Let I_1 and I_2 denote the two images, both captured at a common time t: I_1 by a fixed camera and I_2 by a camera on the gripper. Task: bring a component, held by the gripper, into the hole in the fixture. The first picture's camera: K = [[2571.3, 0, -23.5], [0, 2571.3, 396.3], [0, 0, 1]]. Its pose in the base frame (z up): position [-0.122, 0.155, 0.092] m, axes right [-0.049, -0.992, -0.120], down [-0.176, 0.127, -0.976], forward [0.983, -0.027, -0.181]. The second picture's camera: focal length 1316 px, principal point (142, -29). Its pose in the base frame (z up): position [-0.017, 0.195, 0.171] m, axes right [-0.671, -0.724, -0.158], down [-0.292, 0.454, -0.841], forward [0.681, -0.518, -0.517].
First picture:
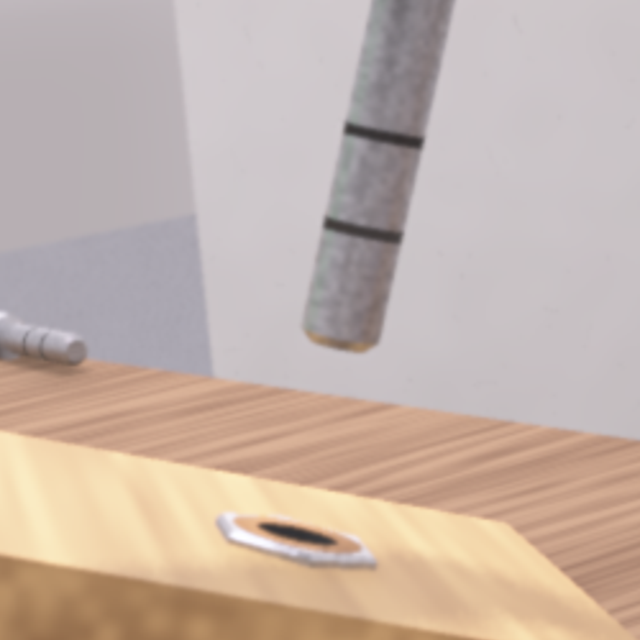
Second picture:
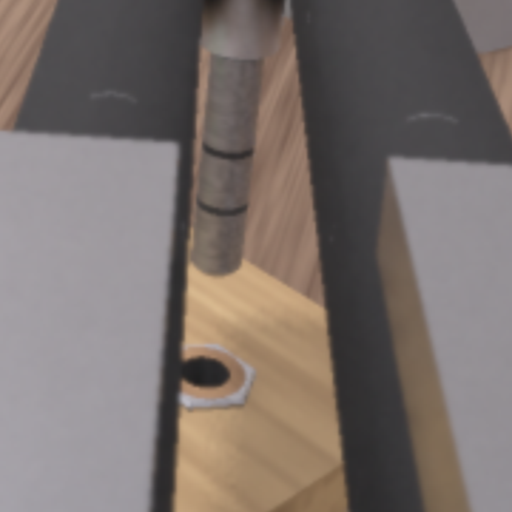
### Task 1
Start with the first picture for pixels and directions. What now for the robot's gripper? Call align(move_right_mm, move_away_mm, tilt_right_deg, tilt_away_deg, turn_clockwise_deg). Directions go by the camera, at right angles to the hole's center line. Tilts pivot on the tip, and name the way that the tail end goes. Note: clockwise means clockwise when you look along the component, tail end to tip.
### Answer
align(0.1, 0.1, 0, 0, 0)
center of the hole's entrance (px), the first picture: (297, 534)
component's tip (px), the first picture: (337, 346)
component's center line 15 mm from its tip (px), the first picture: (378, 160)
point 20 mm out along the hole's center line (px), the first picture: (350, 291)
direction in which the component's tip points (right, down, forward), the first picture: [-0.19, 0.97, 0.16]
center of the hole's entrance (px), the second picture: (204, 372)
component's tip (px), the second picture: (215, 267)
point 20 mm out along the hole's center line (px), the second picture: (218, 235)
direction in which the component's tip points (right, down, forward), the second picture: [-0.07, 0.94, 0.33]
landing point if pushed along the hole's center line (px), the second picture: (204, 372)
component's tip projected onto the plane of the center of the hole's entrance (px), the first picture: (296, 534)
